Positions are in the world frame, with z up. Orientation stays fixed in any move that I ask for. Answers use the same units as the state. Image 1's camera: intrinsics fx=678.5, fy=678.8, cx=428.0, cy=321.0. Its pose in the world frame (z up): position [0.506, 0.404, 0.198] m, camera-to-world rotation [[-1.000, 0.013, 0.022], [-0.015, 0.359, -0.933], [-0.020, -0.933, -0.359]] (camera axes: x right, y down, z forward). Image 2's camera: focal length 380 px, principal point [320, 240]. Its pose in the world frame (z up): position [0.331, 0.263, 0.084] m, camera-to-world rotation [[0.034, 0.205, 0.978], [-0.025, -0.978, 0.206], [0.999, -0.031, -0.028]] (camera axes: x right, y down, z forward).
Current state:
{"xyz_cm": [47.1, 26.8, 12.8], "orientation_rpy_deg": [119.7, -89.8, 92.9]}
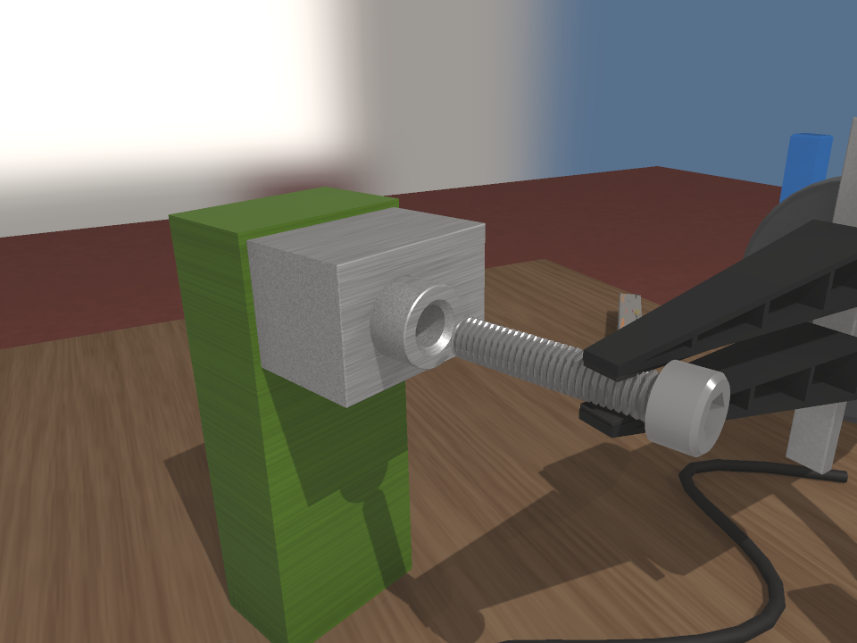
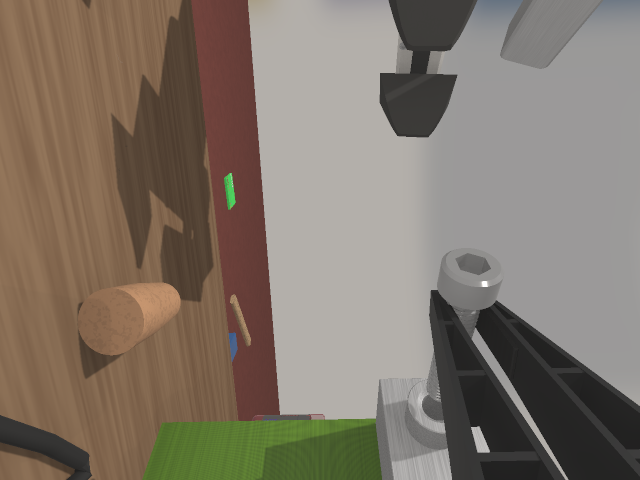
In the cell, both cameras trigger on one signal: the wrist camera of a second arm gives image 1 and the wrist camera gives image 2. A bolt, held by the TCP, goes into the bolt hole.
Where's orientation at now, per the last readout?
[119.7, -89.8, 92.9]

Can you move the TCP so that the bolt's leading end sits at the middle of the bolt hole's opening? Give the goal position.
[47.9, 26.1, 12.8]
